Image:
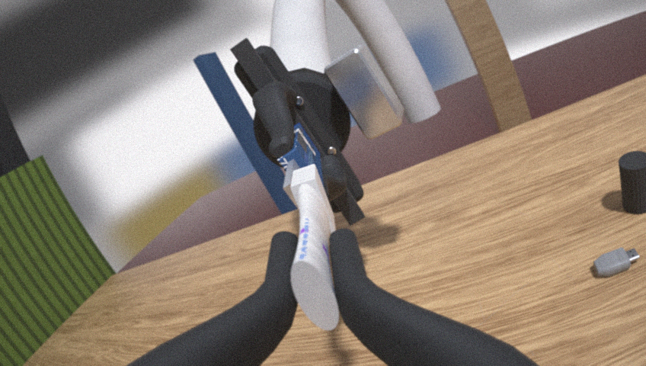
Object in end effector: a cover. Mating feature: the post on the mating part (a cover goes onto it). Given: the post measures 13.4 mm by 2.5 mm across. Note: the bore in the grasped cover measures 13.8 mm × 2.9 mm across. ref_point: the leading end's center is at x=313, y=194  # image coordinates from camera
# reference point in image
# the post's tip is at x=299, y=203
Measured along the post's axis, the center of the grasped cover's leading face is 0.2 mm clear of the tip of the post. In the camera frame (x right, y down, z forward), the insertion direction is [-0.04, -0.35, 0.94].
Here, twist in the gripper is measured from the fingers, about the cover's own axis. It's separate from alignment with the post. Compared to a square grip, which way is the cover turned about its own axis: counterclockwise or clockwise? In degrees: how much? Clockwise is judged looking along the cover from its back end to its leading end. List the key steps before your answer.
Across its leading end, its midline runs from x=303, y=197 to x=324, y=190
Square in the fingers, that would run from x=302, y=194 to x=325, y=193
So it's rolled about 17° counterclockwise
Answer: counterclockwise, 17 degrees
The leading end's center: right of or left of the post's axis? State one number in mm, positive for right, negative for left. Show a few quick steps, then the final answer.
Leading end at x=313, y=194, post at x=299, y=203
Gap along the axis ≈ 0.2 mm
Pushed straight on, it lands at x=313, y=193
Its miss has a component of 14.5 px right
Scale that way ≈ 3.38 px/mm
Offset = 14.5 / 3.38 = 4.3 mm
Answer: 4.3
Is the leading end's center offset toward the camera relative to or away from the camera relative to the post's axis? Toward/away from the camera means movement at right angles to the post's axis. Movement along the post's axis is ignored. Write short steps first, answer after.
Leading end at x=313, y=194, post at x=299, y=203
Gap along the axis ≈ 0.2 mm
Pushed straight on, it lands at x=313, y=193
Its miss has a component of 9.9 px toward the camera
Scale that way ≈ 3.11 px/mm
Offset = 9.9 / 3.11 = 3.2 mm
Answer: toward
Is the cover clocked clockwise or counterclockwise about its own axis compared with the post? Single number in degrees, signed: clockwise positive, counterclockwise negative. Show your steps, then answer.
Across its leading end, its midline runs from x=303, y=197 to x=324, y=190
Matched to the post, that would run from x=304, y=199 to x=323, y=188
So it's rolled about 13° clockwise
Answer: 13
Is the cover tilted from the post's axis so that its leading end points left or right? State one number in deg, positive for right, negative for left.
1
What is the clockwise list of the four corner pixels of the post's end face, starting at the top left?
x=283, y=188, x=290, y=183, x=315, y=218, x=308, y=222
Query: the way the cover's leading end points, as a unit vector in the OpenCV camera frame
[-0.03, -0.35, 0.94]
